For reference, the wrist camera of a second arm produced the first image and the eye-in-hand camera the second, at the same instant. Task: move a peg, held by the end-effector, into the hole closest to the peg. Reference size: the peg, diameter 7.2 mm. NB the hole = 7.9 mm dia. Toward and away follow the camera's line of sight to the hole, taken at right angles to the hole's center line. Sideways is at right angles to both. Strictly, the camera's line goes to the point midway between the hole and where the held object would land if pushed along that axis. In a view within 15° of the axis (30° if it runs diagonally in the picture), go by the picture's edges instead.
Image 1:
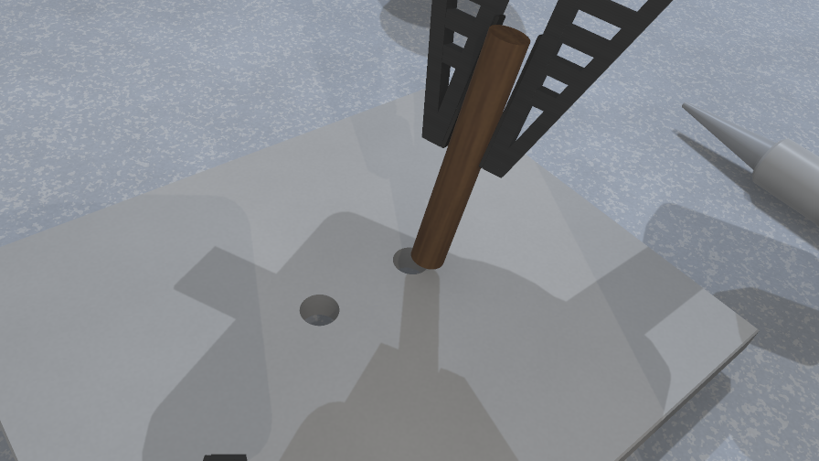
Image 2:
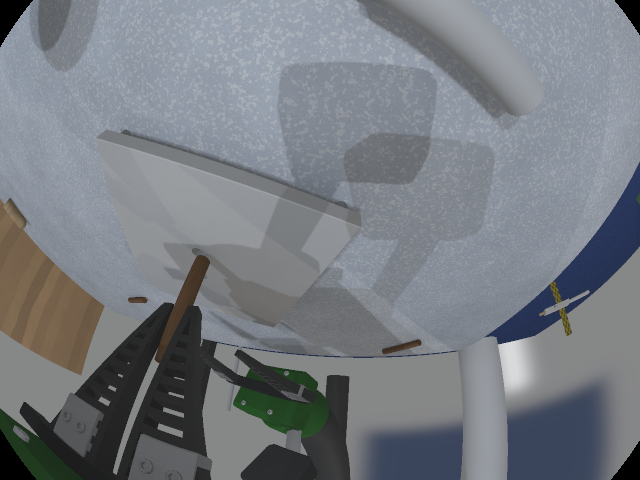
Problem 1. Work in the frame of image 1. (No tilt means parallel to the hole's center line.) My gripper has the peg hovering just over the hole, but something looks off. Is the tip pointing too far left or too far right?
Too far left.

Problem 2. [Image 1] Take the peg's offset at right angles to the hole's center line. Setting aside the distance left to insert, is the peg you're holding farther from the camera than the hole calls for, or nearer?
Nearer

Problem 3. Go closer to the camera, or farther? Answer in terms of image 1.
Farther.

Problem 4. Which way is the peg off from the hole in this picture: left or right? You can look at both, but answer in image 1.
right

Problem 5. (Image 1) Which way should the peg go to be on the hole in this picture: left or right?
left

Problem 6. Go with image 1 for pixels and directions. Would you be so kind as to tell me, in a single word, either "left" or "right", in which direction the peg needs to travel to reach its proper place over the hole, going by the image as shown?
left

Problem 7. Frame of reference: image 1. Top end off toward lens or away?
away
